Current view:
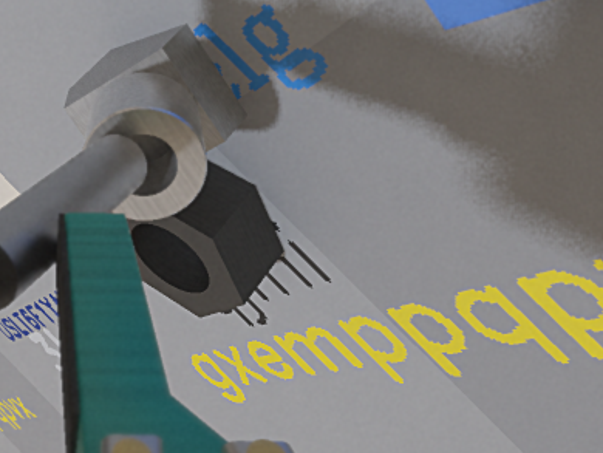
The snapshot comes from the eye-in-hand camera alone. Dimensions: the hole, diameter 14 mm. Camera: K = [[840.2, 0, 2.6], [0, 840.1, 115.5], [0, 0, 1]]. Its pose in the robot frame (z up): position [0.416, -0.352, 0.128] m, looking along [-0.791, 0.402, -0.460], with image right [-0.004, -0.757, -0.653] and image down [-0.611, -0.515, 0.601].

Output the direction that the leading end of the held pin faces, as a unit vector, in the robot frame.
[-0.50, 0.09, -0.86]
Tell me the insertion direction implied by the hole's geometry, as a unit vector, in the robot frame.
[-0.52, 0.43, -0.74]
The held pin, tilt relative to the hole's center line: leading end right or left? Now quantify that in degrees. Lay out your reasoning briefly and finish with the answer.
Leading end at (117, 164)
30 mm back along its center line: (51, 217)
If it were straight, that would be at (112, 235)
The difference has a component of 61.9 px left
At about 5.83 px/mm, that's 61.9 / 5.83 = 10.6 mm
Its rear end leans asin(10.6 / 30) = 21° that way, so its leading end points right
So: 21° right
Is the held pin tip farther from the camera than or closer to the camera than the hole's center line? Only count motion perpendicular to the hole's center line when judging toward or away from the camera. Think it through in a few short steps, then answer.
Leading end at (117, 164), hole at (143, 165)
Gap along the axis ≈ 2.4 mm
Pushed straight in, it lands at (118, 159)
Its miss has a component of 5.0 px closer to the camera
Scale that way ≈ 4.45 px/mm
Offset = 5.0 / 4.45 = 1.1 mm
So: closer
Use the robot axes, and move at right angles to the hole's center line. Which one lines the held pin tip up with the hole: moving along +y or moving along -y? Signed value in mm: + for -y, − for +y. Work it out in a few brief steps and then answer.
Move right ≈ 5.2 mm, along [0.09, -0.83, -0.55]
Move farther from the camera ≈ 1.1 mm, along [-0.85, -0.35, 0.39]
y: 5.2 × -0.83 + 1.1 × -0.35 = -4.7 mm
So: 4.7
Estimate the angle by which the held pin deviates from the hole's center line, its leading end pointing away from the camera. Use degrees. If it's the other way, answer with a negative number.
4
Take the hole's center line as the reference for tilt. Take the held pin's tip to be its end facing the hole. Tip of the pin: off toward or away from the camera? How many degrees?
Away, 4°
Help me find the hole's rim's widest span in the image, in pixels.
69
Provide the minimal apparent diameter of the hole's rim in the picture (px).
62
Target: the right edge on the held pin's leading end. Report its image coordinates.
(146, 169)
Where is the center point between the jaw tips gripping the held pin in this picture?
(5, 244)
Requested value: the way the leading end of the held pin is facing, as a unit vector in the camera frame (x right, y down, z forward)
[0.50, -0.26, 0.83]
